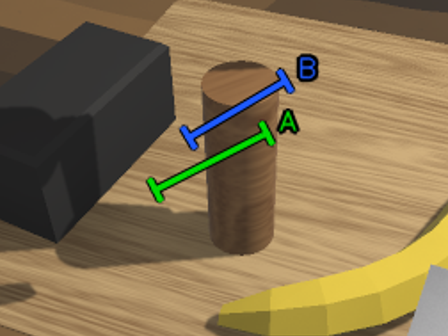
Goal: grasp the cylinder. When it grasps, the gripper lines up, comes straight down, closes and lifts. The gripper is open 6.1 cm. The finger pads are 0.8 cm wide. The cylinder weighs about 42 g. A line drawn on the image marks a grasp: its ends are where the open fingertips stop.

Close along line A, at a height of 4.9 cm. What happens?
It's held firmly, and lifts cleanly.
